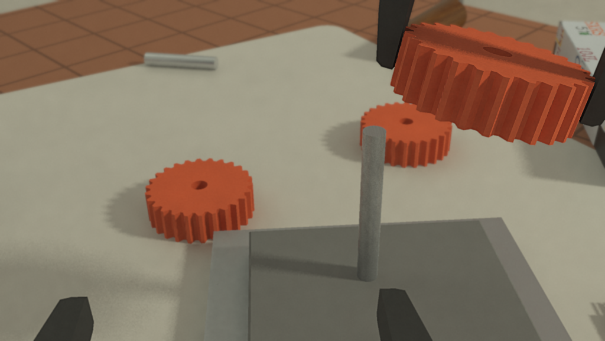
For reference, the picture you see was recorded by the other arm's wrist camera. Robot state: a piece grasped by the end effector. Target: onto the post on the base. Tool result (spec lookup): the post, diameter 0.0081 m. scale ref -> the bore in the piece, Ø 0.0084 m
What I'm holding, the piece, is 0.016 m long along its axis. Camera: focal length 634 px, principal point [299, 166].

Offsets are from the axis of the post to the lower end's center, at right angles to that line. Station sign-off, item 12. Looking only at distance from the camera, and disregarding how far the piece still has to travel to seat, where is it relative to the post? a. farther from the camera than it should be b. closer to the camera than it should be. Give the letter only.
b

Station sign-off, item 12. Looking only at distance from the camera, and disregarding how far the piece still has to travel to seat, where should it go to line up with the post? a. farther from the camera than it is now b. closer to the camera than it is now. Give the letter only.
a

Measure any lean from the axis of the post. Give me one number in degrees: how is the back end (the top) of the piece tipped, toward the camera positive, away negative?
-7°

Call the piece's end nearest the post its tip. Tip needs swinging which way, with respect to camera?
Away from the camera.

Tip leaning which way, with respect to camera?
Toward the camera.

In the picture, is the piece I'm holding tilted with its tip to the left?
Yes

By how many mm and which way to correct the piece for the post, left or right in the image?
31.8 mm left

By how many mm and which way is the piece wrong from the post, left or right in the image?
31.8 mm right
